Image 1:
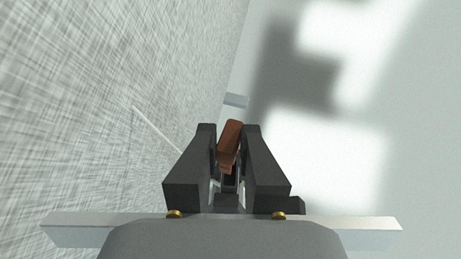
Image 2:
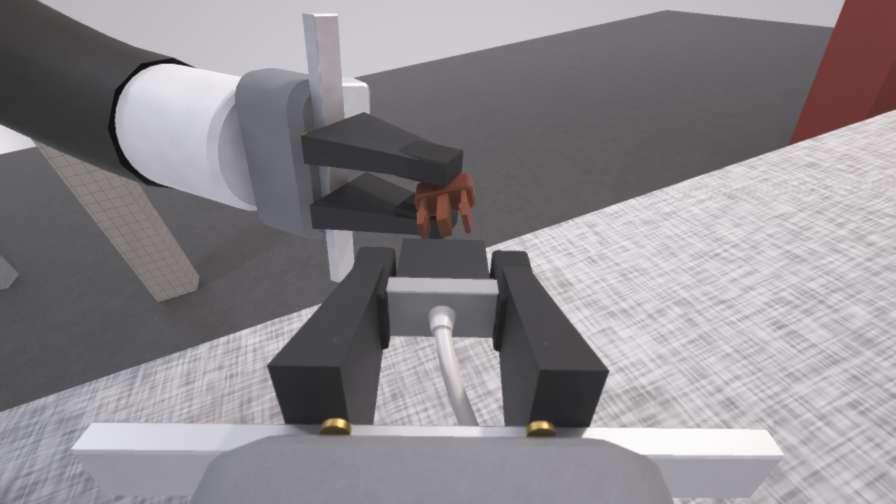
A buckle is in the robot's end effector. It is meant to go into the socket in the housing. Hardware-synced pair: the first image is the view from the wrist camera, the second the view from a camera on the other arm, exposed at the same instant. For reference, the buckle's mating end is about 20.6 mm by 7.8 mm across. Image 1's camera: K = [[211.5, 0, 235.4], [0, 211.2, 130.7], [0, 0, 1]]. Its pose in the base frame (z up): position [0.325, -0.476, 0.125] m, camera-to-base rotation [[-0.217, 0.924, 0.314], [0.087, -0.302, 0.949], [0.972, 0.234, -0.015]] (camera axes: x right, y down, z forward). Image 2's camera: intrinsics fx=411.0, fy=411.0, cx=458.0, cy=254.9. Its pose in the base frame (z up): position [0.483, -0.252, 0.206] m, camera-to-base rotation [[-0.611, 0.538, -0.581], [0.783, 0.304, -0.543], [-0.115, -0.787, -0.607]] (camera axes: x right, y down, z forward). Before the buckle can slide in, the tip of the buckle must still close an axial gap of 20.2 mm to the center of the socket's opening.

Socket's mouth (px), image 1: [230, 172]
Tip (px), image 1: [229, 161]
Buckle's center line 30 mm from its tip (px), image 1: [229, 140]
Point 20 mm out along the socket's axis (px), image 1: [230, 161]
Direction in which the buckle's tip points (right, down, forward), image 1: [-0.04, 0.54, 0.84]
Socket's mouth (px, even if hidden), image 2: [443, 256]
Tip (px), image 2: [444, 228]
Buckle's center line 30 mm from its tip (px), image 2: [445, 193]
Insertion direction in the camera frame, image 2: [0.02, 0.55, -0.83]
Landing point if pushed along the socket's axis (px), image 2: [443, 259]
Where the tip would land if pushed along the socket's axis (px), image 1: [228, 172]
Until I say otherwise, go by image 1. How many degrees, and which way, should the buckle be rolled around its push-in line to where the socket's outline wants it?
15° counterclockwise.
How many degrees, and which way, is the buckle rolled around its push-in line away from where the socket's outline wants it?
15° clockwise.
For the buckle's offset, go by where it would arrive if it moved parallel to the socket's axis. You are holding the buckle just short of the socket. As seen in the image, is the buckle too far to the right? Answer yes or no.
No
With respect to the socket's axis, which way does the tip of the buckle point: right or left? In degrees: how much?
0°
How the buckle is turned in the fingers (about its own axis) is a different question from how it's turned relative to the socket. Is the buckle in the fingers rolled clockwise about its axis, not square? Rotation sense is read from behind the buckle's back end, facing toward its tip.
Yes
